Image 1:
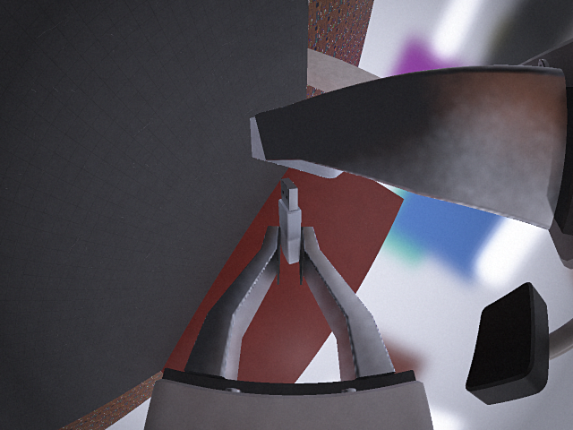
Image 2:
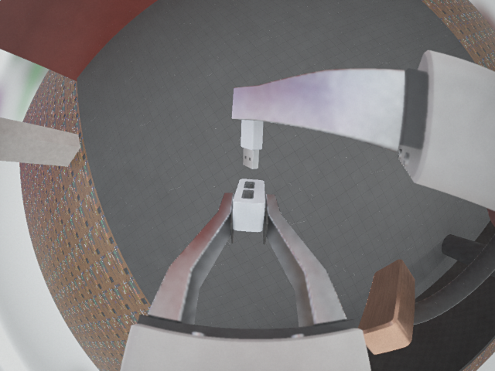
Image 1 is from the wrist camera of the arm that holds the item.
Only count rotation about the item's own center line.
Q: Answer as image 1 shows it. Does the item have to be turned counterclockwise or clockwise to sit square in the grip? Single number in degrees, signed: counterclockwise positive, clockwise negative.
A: -21
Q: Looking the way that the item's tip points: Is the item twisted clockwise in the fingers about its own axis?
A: Yes
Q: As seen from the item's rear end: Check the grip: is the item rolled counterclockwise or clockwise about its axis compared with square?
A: Clockwise
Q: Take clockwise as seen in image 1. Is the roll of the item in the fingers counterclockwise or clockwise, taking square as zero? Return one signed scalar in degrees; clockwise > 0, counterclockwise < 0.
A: -21
